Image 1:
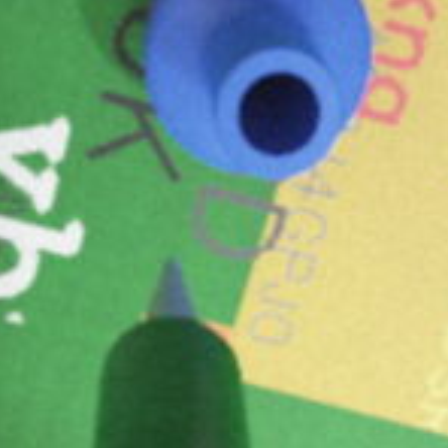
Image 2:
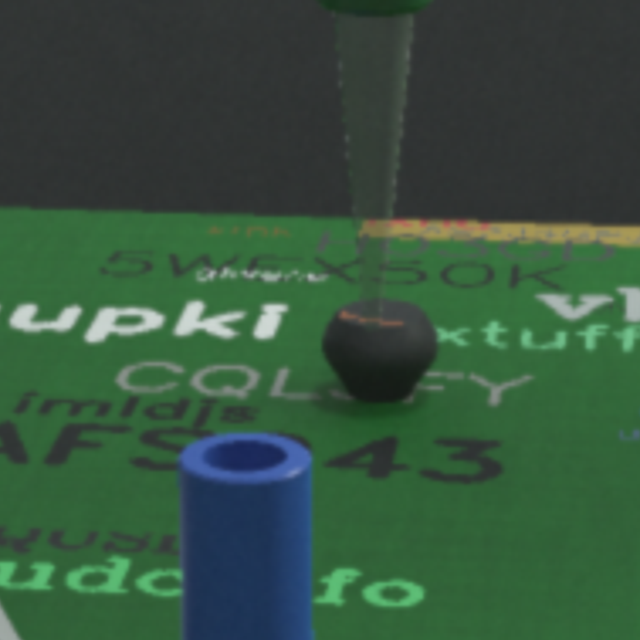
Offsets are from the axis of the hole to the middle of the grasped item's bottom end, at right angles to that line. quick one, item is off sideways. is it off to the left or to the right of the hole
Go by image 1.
to the left
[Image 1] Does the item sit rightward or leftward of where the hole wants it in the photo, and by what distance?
Leftward, 14.2 mm
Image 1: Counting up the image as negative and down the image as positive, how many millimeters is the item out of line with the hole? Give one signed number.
+14.4 mm
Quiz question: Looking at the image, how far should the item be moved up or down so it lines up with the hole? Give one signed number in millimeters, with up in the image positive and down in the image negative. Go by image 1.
+14.4 mm
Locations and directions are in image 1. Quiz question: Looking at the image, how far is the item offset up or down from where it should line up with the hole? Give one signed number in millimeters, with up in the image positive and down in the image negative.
-14.4 mm
